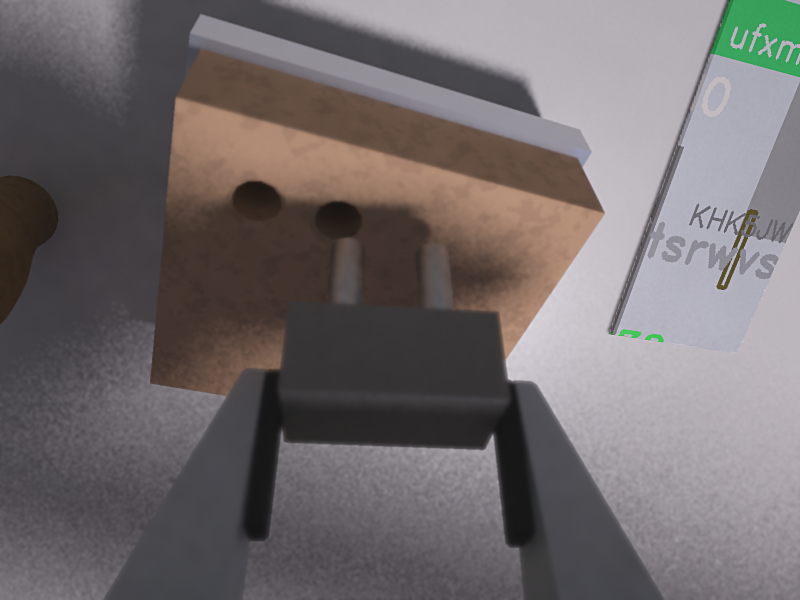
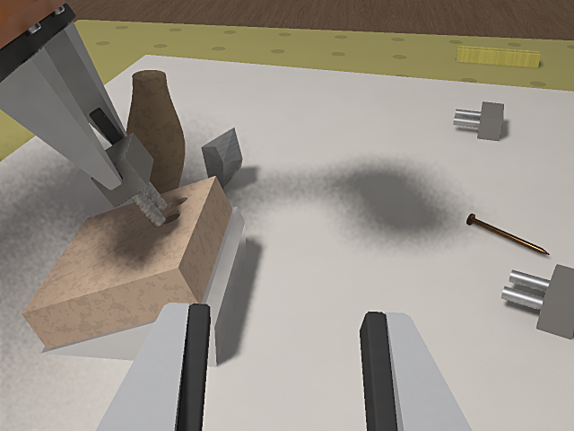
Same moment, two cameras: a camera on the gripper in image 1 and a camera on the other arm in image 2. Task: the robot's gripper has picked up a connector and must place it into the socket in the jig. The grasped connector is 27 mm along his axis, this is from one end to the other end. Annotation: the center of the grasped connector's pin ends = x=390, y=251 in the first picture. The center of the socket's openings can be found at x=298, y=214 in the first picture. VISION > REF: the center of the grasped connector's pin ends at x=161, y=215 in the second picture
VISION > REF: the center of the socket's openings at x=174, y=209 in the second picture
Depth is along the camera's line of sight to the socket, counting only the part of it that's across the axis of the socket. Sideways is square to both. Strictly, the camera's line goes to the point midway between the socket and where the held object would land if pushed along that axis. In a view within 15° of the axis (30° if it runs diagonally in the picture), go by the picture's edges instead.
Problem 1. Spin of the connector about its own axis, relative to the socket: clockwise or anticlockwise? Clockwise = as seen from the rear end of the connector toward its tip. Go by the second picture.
anticlockwise

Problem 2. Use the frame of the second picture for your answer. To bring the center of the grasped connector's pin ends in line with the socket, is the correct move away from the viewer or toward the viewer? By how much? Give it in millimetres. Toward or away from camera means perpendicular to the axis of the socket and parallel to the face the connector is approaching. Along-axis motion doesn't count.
12.5 mm away

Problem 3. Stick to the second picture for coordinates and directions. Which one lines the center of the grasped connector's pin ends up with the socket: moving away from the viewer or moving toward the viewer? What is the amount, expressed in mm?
12.5 mm away

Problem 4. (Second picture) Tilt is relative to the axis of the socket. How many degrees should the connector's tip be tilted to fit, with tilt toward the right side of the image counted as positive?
-9°

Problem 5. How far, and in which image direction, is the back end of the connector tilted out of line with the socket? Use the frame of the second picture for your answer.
9° to the left

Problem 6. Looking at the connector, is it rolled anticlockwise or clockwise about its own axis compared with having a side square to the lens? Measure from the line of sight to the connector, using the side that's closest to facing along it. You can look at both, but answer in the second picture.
clockwise

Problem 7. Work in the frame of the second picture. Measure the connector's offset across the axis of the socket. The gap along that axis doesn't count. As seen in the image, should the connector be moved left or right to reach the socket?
Right

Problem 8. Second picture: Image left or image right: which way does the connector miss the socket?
Image left
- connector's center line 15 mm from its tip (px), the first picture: x=390, y=340
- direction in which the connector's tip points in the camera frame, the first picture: [0.00, -0.79, 0.62]
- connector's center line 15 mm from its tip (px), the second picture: x=134, y=181
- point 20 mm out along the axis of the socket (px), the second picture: x=148, y=162
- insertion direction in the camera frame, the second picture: [0.37, 0.82, 0.44]
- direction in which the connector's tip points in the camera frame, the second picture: [0.52, 0.75, 0.41]
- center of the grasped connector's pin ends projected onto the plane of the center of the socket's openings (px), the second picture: x=167, y=227
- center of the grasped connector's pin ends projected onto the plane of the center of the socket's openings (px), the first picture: x=389, y=229
